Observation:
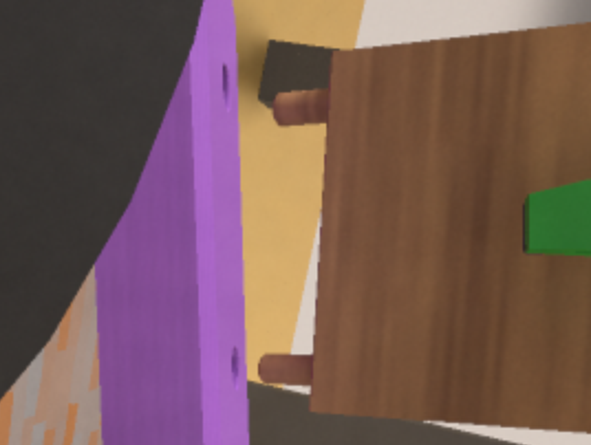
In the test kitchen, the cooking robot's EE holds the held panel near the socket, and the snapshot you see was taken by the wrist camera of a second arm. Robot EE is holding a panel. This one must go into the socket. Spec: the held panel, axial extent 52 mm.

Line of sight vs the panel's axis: 68°

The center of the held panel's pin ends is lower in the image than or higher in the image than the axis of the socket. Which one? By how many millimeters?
Lower, 2.2 mm
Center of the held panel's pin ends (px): (269, 241)
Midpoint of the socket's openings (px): (231, 229)
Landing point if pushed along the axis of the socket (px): (246, 242)
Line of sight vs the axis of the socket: 80°

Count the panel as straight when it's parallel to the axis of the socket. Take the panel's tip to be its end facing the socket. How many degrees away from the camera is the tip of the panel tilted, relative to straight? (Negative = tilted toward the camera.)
15°

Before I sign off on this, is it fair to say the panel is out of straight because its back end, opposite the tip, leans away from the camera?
No

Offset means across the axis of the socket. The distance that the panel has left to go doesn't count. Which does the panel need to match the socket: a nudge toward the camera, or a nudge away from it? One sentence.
It needs a nudge toward the camera.

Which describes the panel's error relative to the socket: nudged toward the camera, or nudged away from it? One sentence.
It's nudged away from the camera.
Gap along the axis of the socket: 3.8 mm

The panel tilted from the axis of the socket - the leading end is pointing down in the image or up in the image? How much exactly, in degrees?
Up, 3°
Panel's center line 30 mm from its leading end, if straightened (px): (463, 227)
